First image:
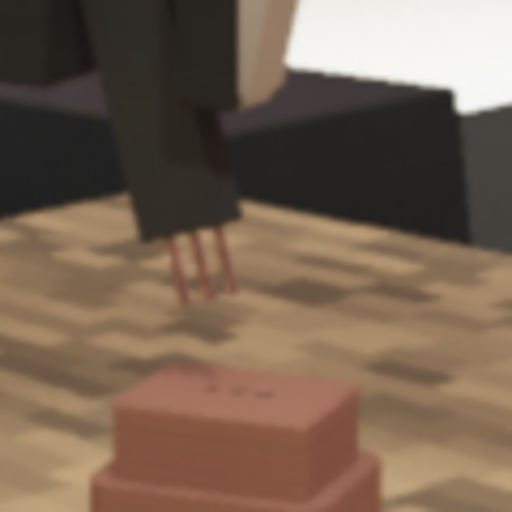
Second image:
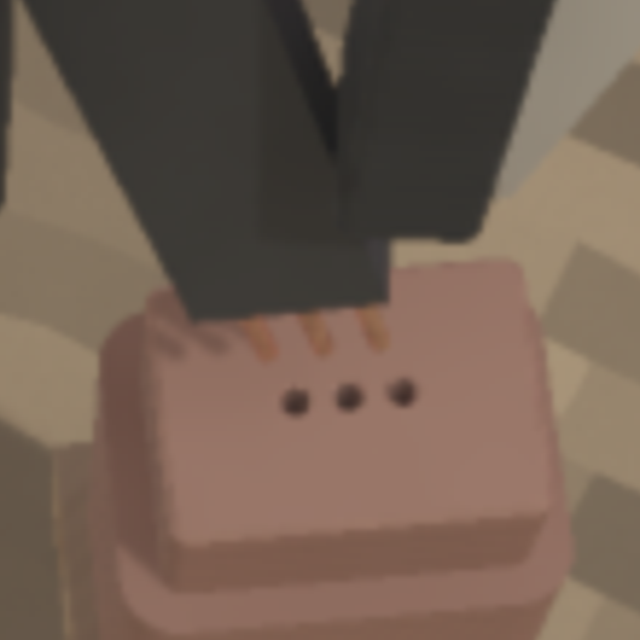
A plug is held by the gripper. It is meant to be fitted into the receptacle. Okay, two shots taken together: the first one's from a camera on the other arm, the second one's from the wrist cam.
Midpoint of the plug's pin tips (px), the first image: (209, 300)
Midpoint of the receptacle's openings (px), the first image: (237, 390)
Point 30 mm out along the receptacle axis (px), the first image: (239, 50)
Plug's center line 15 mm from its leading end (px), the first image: (167, 130)
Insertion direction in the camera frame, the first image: [-0.03, 0.98, 0.18]
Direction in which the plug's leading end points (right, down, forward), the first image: [0.24, 0.97, 0.00]
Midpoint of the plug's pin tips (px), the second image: (323, 347)
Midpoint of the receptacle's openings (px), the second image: (349, 395)
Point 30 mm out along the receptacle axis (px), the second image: (433, 64)
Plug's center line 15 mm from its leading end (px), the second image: (242, 171)
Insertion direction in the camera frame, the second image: [0.01, 0.23, 0.97]
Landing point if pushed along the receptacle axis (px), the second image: (306, 423)
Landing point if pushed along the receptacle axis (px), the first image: (208, 392)
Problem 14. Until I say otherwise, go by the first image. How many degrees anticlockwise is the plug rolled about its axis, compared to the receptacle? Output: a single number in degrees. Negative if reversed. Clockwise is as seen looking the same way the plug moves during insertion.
-8
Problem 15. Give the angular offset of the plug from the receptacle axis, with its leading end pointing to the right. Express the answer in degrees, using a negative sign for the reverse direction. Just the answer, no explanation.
14
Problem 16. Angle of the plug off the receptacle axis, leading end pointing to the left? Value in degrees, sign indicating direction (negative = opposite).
-14
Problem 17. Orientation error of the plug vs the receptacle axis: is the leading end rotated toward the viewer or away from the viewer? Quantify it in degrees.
12 degrees toward
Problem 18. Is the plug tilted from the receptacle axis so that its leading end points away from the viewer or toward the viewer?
Toward
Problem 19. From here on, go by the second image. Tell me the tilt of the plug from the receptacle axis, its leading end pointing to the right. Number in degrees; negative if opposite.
18
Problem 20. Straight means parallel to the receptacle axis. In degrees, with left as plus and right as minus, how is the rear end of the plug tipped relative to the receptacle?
+18°
